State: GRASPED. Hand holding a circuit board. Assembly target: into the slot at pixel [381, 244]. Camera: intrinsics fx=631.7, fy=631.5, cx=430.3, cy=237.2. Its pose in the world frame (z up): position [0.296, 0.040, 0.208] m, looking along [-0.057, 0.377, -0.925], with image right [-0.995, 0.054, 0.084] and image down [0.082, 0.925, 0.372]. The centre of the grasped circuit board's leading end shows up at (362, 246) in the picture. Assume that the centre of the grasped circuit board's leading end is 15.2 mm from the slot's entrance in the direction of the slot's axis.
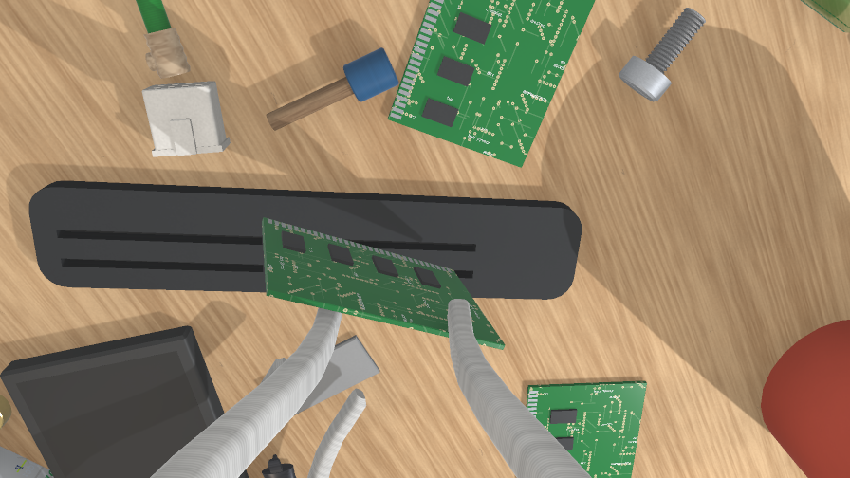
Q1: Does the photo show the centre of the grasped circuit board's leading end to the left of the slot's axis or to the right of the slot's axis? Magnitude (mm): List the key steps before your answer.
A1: Leading end at (362, 246), slot at (381, 244)
Gap along the axis ≈ 15.2 mm
Pushed straight in, it lands at (363, 229)
Its miss has a component of 18.2 px left
Scale that way ≈ 2.94 px/mm
Offset = 18.2 / 2.94 = 6.2 mm
=> left, 6.2 mm
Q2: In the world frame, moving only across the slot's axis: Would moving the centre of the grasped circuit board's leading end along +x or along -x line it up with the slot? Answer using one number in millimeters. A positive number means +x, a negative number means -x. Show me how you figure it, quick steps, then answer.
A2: Move right ≈ 6.2 mm, along [-1.00, 0.09, 0.00]
Move to the far side ≈ 5.6 mm, along [0.09, 1.00, 0.00]
x: 6.2 × -1.0 + 5.6 × 0.09 = -5.7 mm
=> -5.7
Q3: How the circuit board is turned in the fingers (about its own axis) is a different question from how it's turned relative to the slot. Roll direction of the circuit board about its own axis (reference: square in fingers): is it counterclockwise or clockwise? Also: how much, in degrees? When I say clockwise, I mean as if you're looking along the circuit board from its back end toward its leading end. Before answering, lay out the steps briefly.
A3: Across its leading end, its midline runs from (266, 220) to (448, 270)
Square in the fingers, that would run from (261, 250) to (455, 243)
So it's rolled about 18° clockwise
=> clockwise, 18°
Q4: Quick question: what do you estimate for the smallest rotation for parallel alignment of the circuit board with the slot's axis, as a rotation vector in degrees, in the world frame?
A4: [1, 10, 0]
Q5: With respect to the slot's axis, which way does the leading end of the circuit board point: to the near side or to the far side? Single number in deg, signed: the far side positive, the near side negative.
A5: -1
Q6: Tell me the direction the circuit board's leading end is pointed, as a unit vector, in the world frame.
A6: [0.18, -0.03, -0.98]
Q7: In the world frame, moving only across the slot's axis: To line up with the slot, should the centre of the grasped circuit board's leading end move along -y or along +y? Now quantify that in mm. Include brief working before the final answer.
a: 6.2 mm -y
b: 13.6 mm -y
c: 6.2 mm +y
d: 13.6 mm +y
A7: Move right ≈ 6.2 mm, along [-1.00, 0.09, 0.00]
Move to the far side ≈ 5.6 mm, along [0.09, 1.00, 0.00]
y: 6.2 × 0.09 + 5.6 × 1.0 = 6.2 mm
=> c
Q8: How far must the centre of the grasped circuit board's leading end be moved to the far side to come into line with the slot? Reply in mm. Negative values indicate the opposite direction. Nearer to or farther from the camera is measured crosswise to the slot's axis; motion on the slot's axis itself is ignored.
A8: 5.6
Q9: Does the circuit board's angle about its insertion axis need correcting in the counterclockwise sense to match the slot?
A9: Yes.
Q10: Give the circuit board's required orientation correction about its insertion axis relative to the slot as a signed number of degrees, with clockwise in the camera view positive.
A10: -18°
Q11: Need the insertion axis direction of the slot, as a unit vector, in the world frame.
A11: [0.00, 0.00, -1.00]
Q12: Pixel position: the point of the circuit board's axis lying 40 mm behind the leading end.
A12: (387, 306)
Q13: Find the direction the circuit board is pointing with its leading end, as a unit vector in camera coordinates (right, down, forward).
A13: [-0.26, -0.38, 0.89]
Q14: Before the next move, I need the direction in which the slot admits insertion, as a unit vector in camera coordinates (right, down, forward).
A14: [-0.08, -0.37, 0.92]
